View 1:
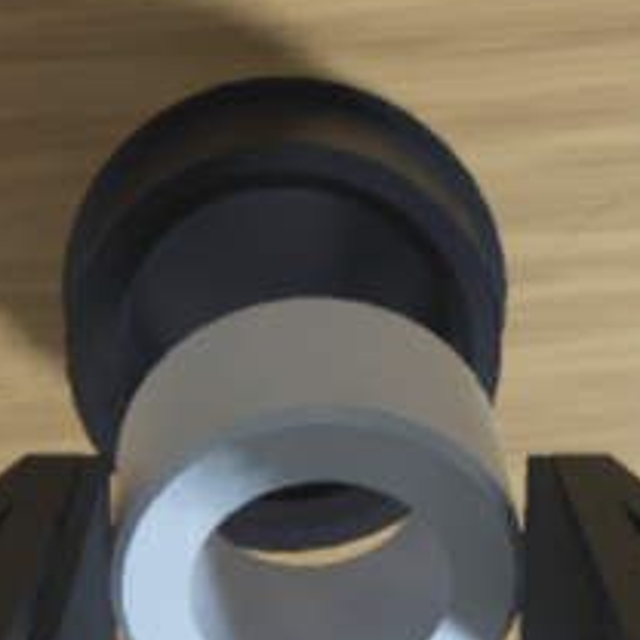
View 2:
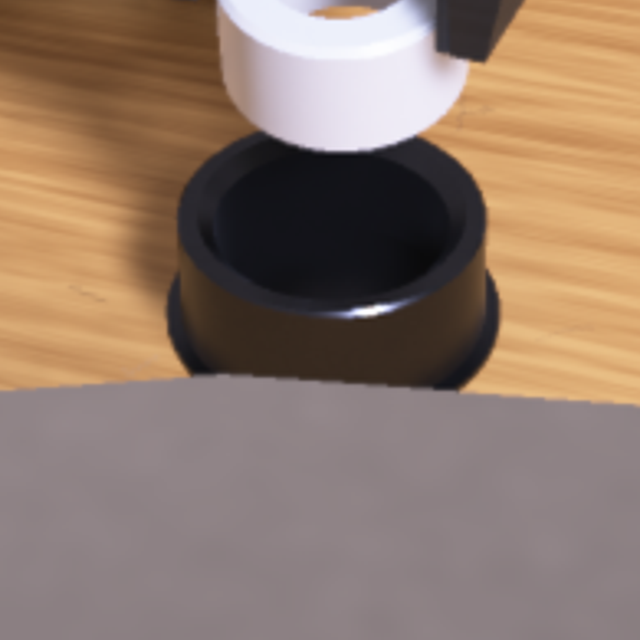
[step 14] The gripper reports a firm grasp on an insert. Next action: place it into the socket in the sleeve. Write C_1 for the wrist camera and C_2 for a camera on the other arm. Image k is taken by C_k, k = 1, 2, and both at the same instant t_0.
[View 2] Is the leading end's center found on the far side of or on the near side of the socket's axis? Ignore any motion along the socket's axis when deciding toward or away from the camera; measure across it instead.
Near side

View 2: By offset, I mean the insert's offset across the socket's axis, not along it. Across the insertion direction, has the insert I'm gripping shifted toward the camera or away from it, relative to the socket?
It has shifted toward the camera.

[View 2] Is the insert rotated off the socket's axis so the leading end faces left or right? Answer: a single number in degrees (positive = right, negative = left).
1

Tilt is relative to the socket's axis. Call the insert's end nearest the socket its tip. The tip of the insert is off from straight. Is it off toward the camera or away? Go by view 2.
away

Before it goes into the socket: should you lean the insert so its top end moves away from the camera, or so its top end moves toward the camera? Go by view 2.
away

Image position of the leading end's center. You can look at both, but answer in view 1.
(308, 467)

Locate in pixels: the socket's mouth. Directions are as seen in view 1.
(283, 358)

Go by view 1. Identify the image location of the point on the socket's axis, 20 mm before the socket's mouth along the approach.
(282, 447)

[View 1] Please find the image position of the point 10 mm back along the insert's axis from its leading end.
(315, 543)

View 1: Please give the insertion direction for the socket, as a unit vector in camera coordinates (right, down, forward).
[-0.01, -0.42, 0.91]

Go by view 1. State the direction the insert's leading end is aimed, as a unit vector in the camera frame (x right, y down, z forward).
[-0.05, -0.56, 0.82]

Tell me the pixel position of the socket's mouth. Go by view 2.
(331, 210)

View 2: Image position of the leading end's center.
(344, 59)

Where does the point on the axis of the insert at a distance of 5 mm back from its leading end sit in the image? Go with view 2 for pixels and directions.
(343, 30)

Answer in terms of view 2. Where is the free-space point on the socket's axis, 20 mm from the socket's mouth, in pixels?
(329, 80)

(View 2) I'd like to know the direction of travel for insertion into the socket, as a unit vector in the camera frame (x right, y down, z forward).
[0.03, 0.87, 0.49]

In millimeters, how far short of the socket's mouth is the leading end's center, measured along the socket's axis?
23.6 mm

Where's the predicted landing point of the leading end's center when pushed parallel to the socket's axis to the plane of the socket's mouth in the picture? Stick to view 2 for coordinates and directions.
(346, 214)

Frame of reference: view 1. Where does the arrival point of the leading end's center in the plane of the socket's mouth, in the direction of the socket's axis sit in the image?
(307, 359)
